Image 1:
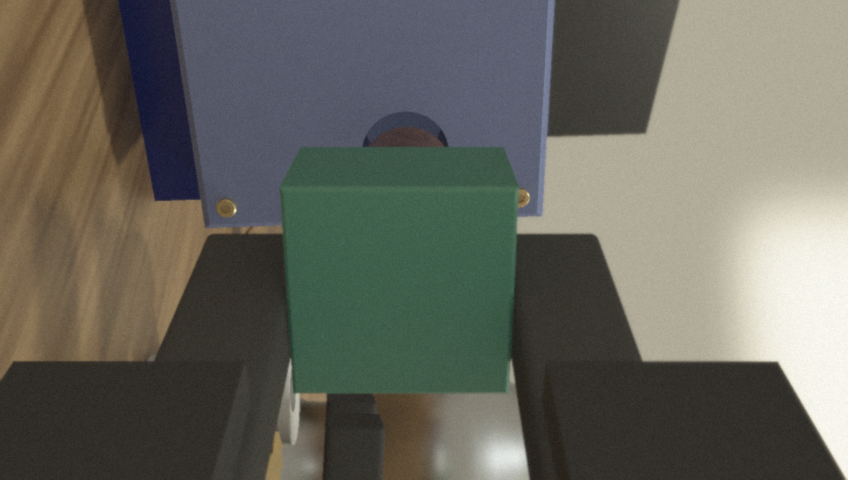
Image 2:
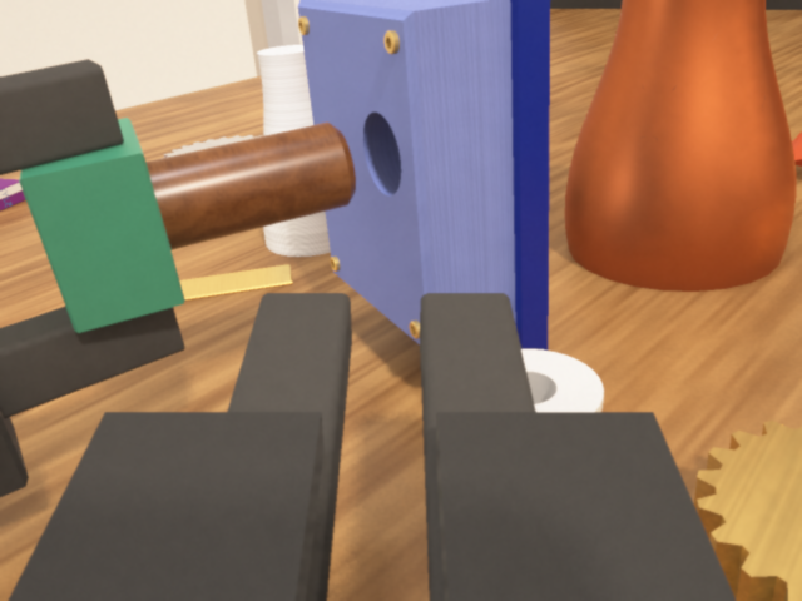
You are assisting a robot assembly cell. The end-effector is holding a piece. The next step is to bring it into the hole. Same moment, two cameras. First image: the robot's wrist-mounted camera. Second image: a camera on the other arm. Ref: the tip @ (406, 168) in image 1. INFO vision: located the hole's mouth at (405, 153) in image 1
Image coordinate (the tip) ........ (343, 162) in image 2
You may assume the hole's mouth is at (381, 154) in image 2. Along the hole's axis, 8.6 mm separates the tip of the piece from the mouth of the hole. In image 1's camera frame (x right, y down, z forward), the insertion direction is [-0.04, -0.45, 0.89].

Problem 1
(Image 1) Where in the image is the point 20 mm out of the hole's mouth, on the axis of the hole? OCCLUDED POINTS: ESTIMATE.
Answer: (408, 193)

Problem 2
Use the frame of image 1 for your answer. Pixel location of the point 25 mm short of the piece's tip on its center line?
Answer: (404, 211)

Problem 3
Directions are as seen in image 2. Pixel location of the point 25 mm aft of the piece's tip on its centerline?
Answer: (224, 190)

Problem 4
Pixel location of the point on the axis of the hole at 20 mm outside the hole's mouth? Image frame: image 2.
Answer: (292, 174)

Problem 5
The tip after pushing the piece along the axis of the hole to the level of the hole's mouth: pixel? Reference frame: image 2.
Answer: (381, 154)

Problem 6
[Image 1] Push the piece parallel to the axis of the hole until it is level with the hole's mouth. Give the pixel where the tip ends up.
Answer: (405, 152)

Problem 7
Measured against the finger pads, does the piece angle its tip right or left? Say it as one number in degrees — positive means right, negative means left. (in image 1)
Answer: 0

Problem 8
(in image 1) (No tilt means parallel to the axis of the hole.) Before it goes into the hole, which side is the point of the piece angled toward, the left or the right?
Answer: It's angled toward the right.

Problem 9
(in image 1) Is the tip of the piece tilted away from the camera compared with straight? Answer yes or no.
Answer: yes

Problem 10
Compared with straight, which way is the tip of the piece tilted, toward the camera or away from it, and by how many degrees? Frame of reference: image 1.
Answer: Away from the camera, 6°

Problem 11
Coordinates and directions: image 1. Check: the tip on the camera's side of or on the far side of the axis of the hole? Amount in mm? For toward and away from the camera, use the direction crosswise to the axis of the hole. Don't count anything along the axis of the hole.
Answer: 0.2 mm to the camera's side

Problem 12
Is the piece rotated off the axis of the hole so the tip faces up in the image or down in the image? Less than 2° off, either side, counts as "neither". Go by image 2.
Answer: neither

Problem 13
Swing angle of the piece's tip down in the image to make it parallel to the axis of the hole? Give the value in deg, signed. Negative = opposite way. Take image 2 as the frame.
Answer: 1

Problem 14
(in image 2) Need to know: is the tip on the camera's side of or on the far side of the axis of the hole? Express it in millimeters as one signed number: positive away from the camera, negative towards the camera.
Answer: 0.2

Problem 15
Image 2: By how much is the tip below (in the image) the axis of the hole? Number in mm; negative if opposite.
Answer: 0.0
